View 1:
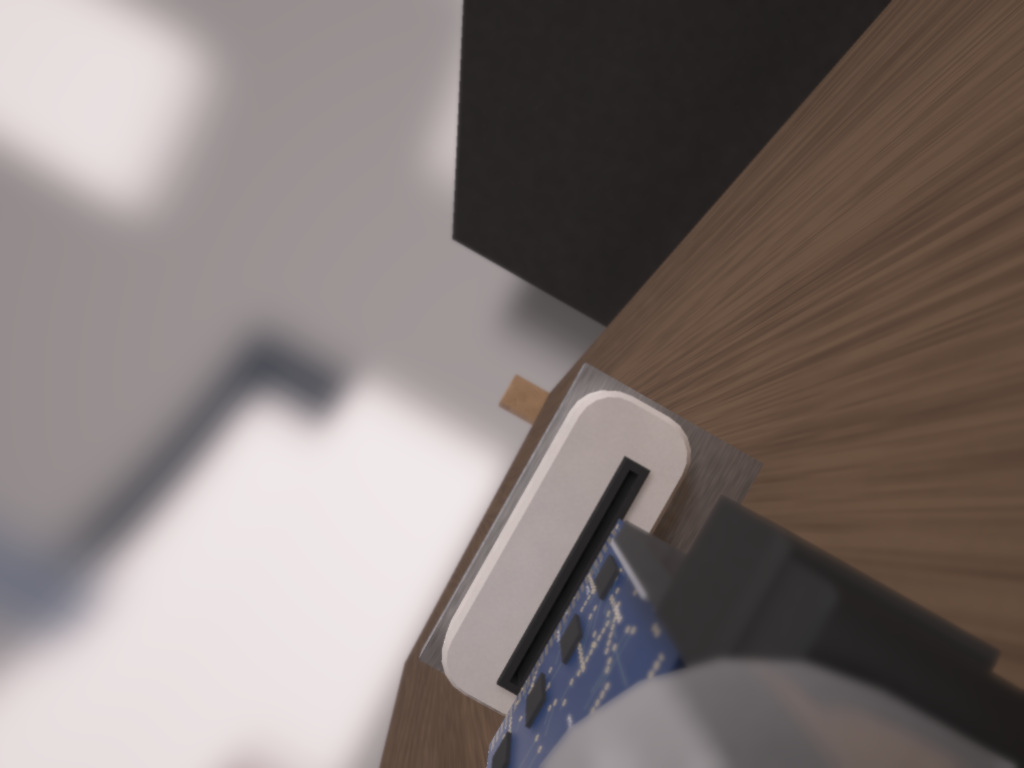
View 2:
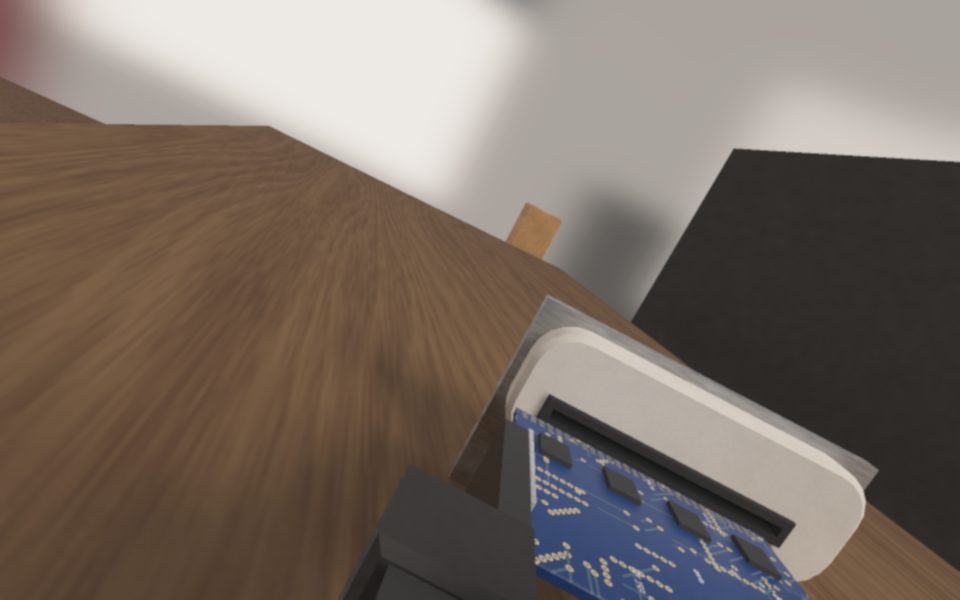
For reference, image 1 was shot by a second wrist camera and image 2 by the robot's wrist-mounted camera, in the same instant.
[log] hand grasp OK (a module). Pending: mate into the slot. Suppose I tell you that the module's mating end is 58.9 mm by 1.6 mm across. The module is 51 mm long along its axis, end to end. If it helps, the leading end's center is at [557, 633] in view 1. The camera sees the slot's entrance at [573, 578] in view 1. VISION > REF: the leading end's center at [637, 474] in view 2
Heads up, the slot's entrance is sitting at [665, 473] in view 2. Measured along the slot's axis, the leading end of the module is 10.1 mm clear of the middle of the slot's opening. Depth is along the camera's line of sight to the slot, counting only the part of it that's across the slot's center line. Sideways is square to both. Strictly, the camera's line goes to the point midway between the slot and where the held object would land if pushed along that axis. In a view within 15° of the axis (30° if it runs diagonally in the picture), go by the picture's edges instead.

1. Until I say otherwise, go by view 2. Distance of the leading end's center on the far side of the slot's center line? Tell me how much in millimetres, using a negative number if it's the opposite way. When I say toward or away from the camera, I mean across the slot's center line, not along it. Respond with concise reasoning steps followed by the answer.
View 2: leading end at [637, 474], slot at [665, 473]
View 1: leading end at [557, 633], slot at [573, 578]
Let g be the gap along the axis, d the offset away from view 2's camera, and s the offset to the right in view 2
s ≈ -5.7 mm
In view 2 it looks -1.9 mm out along the axis: 0.51 g + 0.86 d + 0.04 s = -1.9
In view 1 it looks -7.2 mm across the axis (right is positive): 0.99 d - 0.13 s = -7.2
Solving: g = 10.2 mm, d = -8.0 mm
Final answer: -8.0
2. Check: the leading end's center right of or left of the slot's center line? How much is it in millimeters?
left, 5.7 mm
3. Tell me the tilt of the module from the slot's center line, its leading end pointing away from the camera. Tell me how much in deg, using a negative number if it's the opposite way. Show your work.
Leading end at [637, 474]
30 mm back along its center line: [677, 563]
If it were straight, that would be at [677, 570]
The difference has a component of 6.2 px toward the camera
At about 5.86 px/mm, that's 6.2 / 5.86 = 1.1 mm
Its tail end leans asin(1.1 / 30) = 2° that way, so its leading end points away from the camera
Final answer: 2
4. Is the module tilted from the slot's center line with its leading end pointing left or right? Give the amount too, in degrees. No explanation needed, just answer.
left, 1°
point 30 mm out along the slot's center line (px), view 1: [593, 642]
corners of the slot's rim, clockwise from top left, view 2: [553, 408], [782, 528], [776, 537], [548, 418]
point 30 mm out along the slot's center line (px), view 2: [709, 557]
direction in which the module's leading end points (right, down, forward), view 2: [0.09, -0.13, 0.99]
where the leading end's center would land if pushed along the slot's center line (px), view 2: [628, 453]
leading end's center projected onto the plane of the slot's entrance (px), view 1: [553, 612]
